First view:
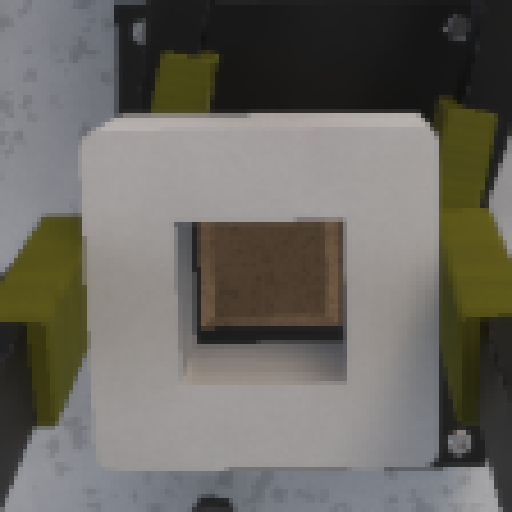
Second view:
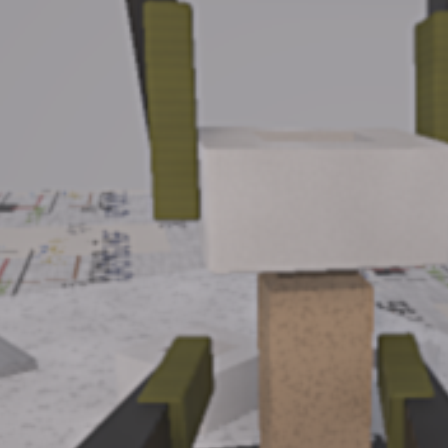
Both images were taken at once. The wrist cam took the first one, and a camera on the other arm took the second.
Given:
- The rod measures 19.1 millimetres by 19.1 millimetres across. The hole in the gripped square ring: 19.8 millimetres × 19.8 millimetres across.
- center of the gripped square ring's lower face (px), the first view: [268, 270]
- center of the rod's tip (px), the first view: [269, 261]
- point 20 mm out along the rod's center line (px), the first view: [263, 293]
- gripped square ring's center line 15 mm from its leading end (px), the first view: [263, 295]
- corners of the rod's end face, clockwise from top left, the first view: [211, 207], [324, 205], [326, 315], [214, 316]
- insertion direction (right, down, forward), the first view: [-0.04, -0.12, 0.99]
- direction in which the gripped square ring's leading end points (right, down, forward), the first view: [-0.04, -0.12, 0.99]
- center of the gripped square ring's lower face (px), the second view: [312, 243]
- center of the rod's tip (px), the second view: [313, 266]
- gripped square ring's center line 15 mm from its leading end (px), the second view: [313, 163]
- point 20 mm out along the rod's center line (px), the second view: [313, 160]
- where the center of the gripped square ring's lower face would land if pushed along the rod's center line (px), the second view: [312, 266]
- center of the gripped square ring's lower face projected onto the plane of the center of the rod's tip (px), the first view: [269, 264]
